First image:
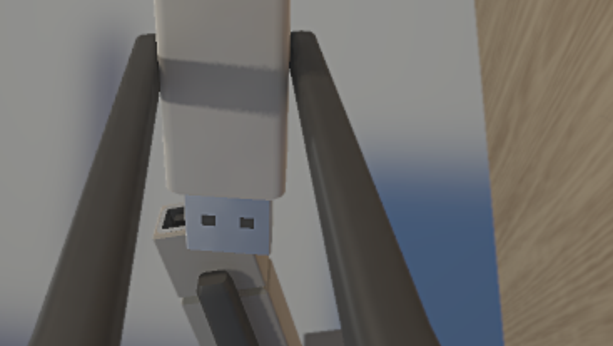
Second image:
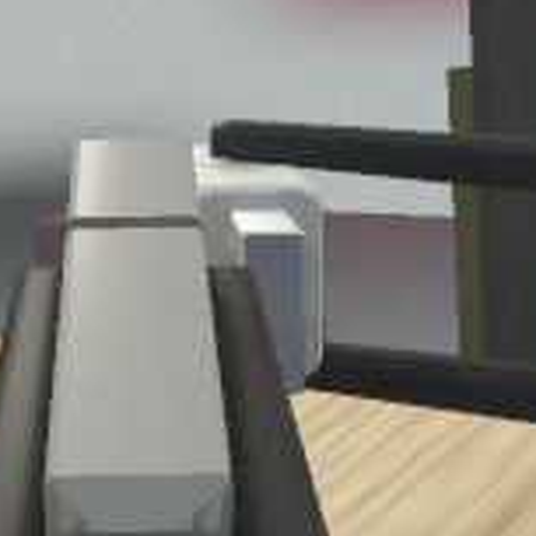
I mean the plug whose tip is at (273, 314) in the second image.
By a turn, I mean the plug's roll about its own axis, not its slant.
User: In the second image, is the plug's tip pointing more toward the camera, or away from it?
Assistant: Toward

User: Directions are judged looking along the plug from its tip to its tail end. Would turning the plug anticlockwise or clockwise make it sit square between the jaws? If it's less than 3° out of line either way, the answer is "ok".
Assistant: Clockwise

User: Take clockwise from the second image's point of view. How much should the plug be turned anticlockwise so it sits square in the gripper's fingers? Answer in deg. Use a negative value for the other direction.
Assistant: -8

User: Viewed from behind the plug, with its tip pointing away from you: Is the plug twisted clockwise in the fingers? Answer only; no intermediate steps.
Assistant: Yes
